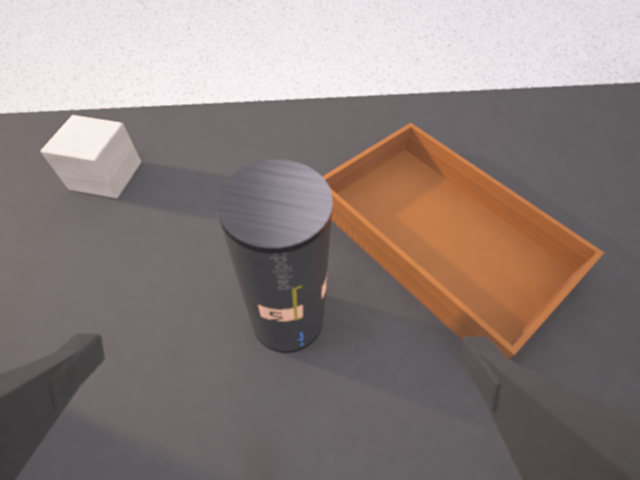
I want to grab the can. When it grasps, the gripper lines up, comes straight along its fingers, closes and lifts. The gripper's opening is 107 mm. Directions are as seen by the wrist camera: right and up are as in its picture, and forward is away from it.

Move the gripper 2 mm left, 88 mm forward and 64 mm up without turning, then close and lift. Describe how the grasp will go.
It's held firmly, and lifts cleanly.

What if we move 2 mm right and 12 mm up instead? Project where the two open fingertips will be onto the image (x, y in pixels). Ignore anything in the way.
(112, 307) and (467, 310)

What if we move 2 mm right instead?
(110, 347) and (467, 349)

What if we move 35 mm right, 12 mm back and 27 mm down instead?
(210, 462) and (606, 462)
